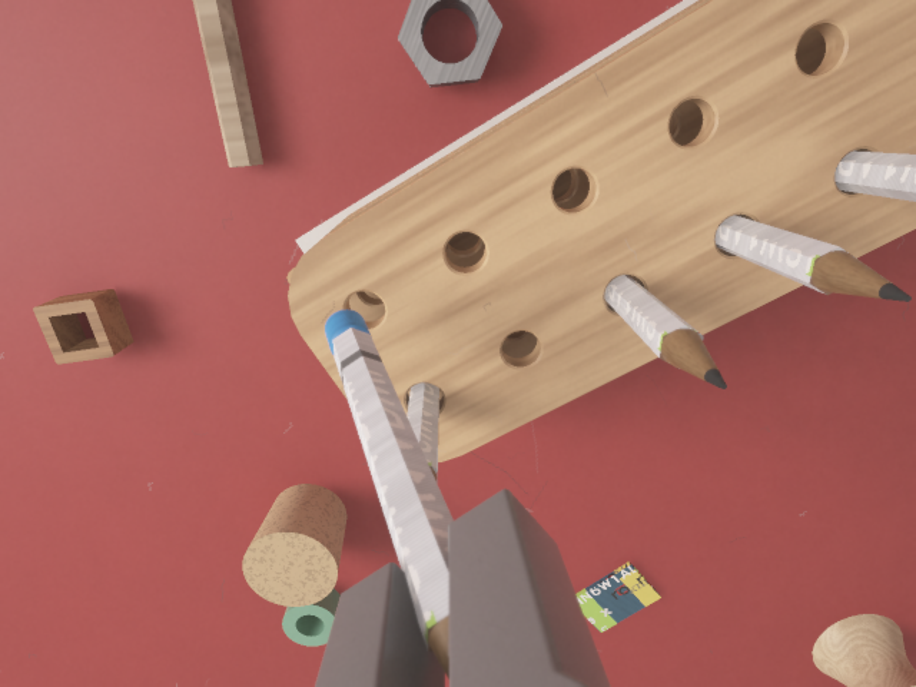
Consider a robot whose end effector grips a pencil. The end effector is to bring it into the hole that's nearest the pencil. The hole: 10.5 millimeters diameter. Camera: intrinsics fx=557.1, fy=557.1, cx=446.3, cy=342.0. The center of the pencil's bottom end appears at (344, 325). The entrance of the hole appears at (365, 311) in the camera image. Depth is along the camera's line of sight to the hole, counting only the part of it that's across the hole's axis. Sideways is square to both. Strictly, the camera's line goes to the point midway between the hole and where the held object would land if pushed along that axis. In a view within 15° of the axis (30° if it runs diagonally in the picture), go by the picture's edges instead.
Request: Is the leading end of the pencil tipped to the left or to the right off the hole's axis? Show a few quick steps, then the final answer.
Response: Leading end at (344, 325)
50 mm back along its center line: (401, 475)
If it were straight, that would be at (285, 439)
The difference has a component of 122.7 px to the right
At about 6.64 px/mm, that's 122.7 / 6.64 = 18.5 mm
Its back end leans asin(18.5 / 50) = 22° that way, so its leading end points to the left
=> left
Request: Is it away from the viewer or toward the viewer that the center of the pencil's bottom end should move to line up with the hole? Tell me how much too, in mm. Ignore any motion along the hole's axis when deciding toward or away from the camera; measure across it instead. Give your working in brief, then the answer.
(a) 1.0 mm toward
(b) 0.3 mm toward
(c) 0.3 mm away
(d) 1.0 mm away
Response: Leading end at (344, 325), hole at (365, 311)
Gap along the axis ≈ 18.0 mm
Pushed straight in, it lands at (356, 302)
Its miss has a component of 3.8 px toward the viewer
Scale that way ≈ 3.64 px/mm
Offset = 3.8 / 3.64 = 1.0 mm
=> d
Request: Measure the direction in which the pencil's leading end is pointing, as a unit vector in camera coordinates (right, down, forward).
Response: [-0.33, -0.49, 0.81]
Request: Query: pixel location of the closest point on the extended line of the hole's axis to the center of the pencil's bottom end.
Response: (354, 334)
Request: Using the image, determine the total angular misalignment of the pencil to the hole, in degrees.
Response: 22°
